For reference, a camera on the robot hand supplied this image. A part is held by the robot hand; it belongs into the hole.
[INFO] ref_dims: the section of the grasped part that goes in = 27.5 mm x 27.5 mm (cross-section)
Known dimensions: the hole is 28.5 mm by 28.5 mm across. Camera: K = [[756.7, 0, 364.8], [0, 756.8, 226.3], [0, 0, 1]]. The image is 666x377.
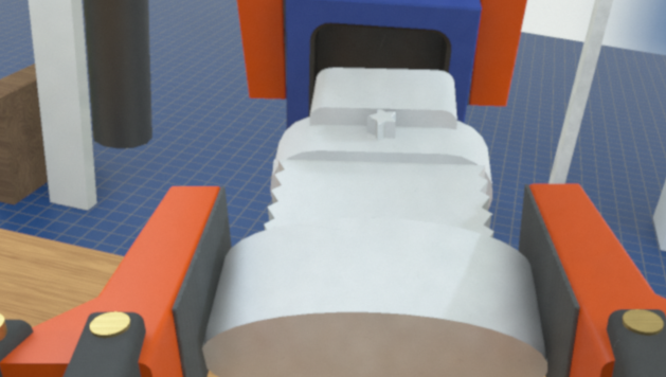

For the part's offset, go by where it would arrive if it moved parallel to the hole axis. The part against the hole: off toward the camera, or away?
away
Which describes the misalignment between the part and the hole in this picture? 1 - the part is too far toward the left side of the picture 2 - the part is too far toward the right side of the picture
2
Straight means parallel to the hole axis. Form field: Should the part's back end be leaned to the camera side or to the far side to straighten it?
The back end should be leaned 7° to the camera side.
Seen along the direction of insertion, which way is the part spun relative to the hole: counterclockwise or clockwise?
It's spun counterclockwise.
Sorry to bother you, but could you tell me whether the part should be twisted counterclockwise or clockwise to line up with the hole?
Clockwise
